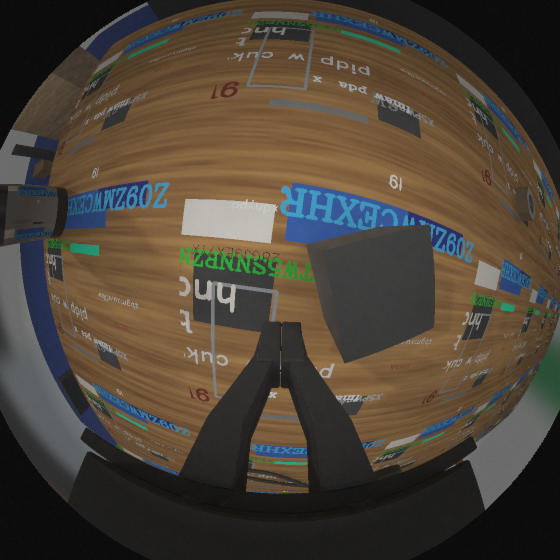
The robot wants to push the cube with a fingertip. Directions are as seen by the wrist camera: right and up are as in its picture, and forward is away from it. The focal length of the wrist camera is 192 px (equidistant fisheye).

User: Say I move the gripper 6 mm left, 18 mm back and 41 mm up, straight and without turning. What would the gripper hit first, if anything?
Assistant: Nothing
